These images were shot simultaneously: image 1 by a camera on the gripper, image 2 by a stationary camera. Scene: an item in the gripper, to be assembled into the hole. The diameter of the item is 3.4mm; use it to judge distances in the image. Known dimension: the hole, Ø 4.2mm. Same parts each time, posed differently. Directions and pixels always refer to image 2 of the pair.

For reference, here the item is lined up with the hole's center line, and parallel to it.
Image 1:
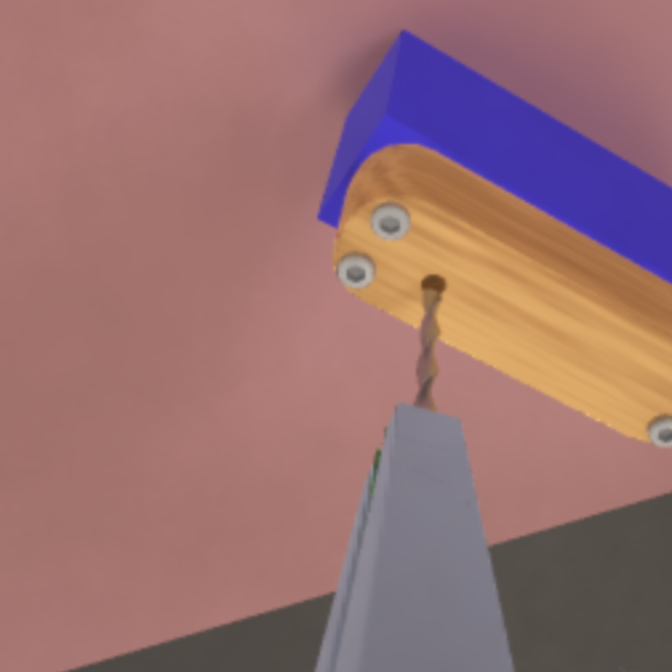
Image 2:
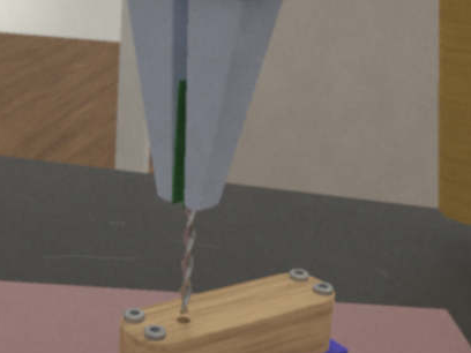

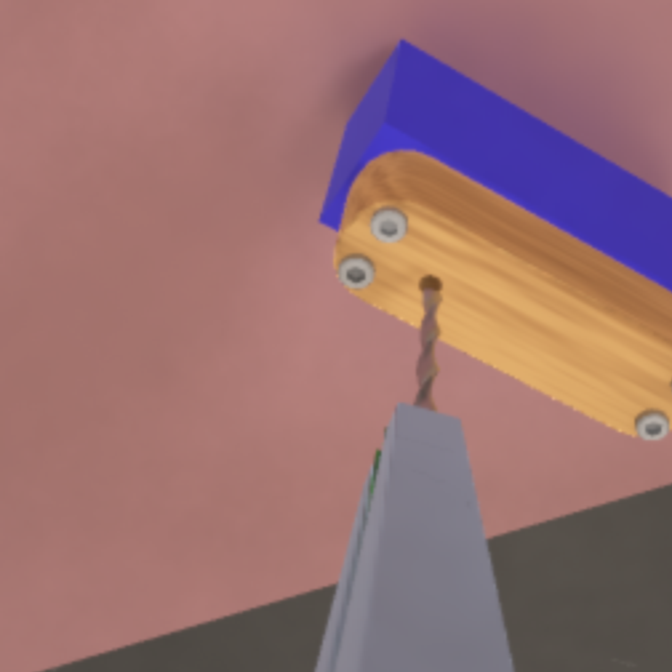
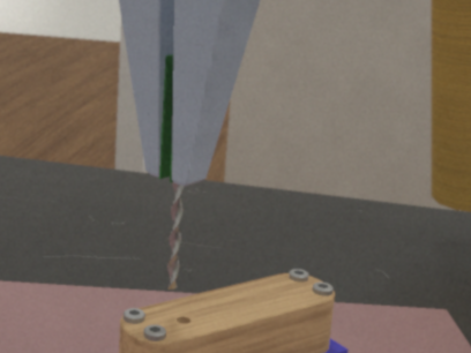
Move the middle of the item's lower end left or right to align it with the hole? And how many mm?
3.9 mm right
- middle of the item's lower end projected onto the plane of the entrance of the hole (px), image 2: (170, 315)

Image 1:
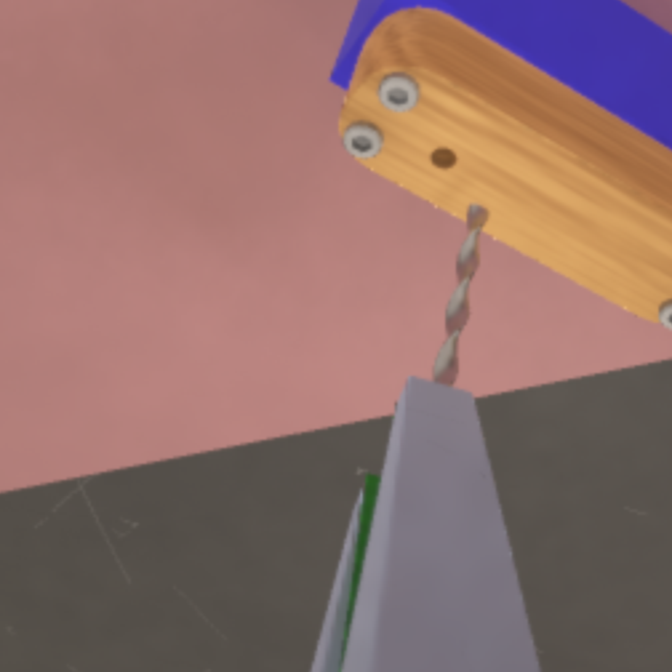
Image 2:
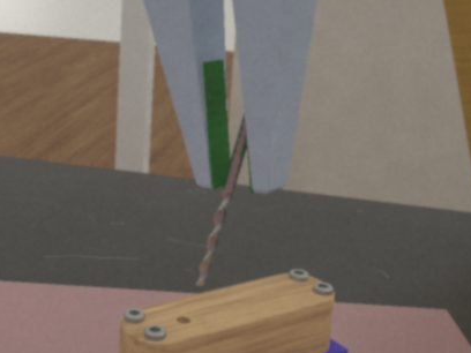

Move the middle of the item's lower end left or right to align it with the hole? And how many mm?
4.0 mm left
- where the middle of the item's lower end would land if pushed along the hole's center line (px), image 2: (197, 312)

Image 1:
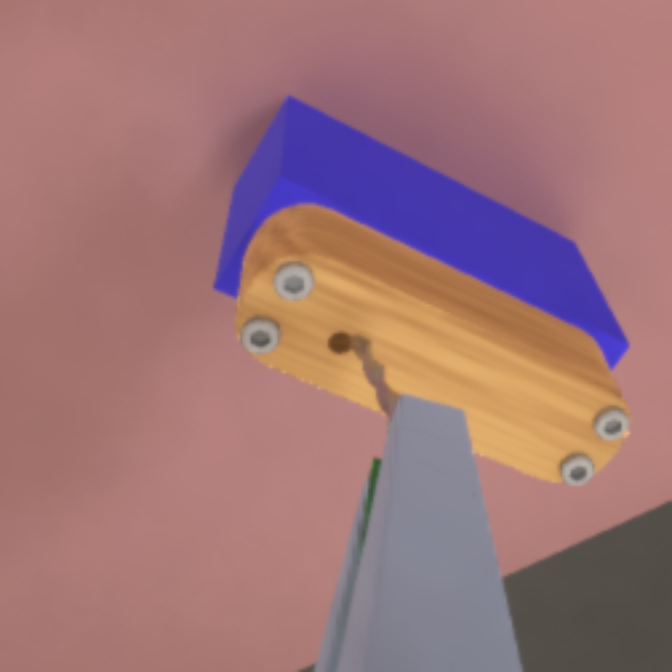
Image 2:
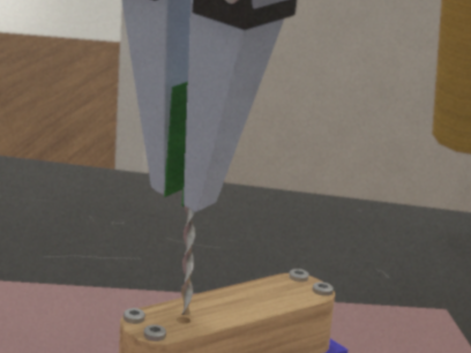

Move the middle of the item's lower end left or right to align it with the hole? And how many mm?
0.6 mm left
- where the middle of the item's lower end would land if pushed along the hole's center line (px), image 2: (185, 315)
